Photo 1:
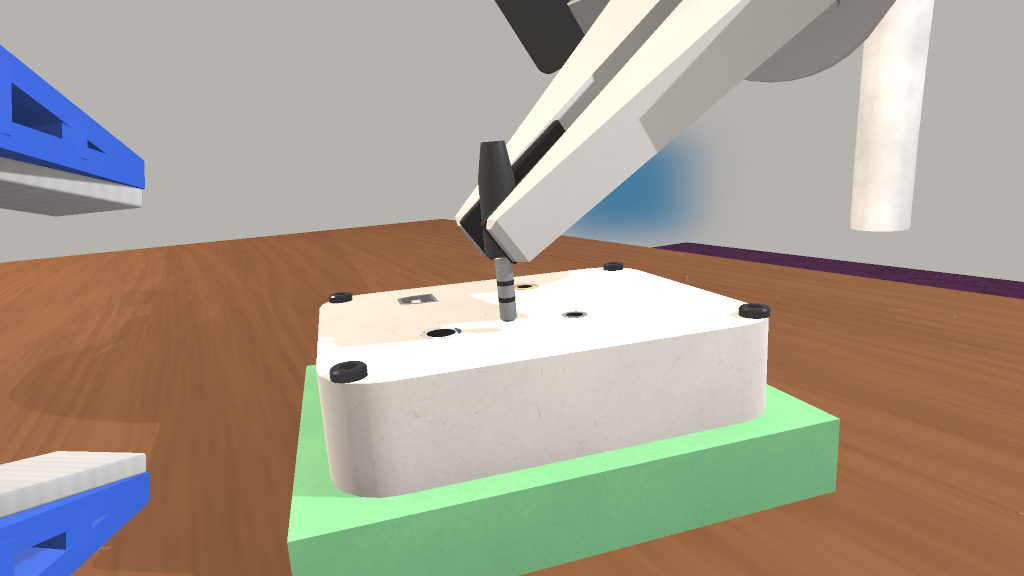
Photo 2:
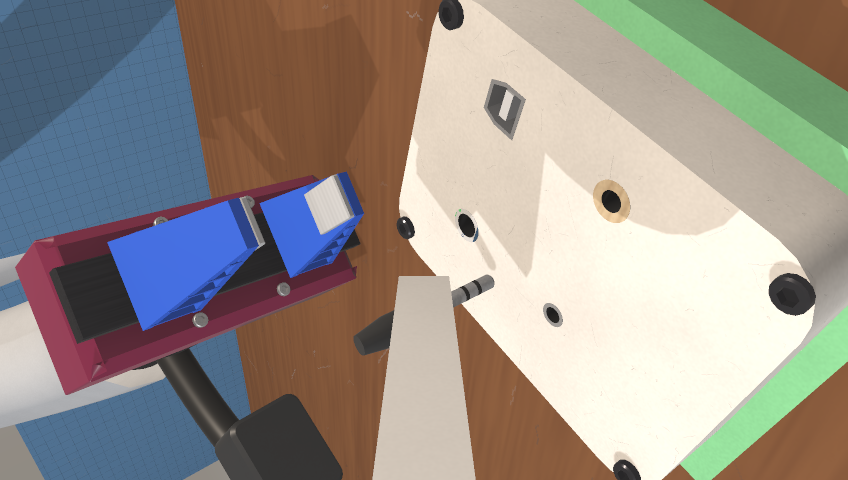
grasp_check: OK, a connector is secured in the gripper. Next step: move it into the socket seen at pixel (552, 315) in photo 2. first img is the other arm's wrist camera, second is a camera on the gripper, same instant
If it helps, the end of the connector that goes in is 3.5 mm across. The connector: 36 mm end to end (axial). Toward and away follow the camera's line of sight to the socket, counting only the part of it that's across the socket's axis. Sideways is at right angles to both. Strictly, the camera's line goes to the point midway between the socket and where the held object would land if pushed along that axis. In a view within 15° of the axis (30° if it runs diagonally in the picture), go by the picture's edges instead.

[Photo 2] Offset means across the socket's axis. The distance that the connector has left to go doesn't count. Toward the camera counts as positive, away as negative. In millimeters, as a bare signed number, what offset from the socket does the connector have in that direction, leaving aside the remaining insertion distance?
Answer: -11.1

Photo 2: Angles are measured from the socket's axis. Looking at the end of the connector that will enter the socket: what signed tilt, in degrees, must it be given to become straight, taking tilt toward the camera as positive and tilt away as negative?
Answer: -2.4°

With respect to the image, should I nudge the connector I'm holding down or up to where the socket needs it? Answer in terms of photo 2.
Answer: down

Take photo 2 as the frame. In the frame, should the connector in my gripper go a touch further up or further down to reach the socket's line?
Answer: down

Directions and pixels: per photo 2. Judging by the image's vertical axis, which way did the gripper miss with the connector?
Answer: Up
